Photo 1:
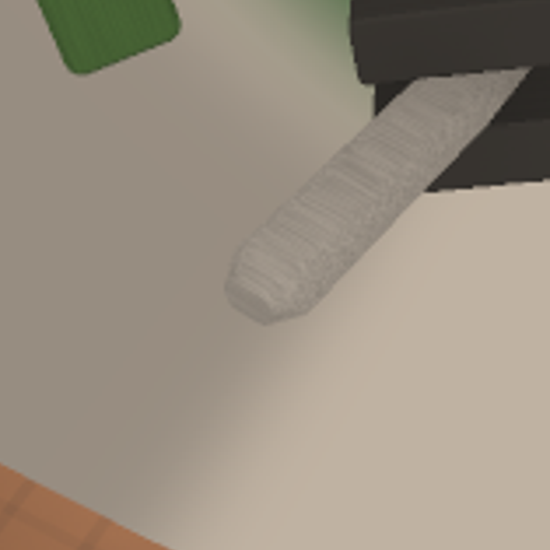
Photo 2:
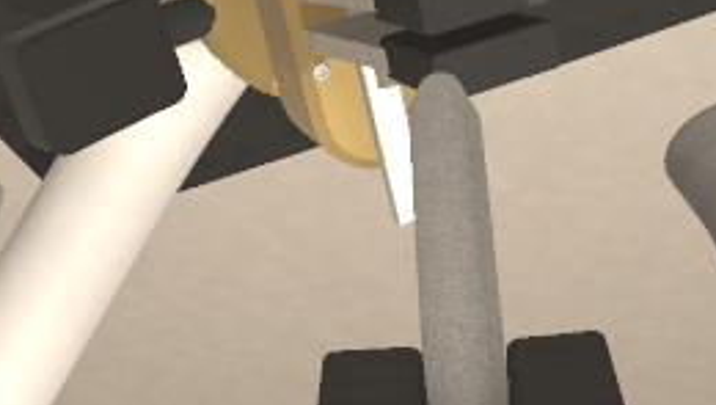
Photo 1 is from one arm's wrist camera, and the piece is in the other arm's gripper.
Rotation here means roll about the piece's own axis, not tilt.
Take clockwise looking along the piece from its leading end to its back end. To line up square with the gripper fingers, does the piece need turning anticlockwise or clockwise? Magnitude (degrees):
Anticlockwise, 19°

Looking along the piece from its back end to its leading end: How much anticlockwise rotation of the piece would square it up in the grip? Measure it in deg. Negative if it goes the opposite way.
-19

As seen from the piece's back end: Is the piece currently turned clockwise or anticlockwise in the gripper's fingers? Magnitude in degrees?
Anticlockwise, 19°
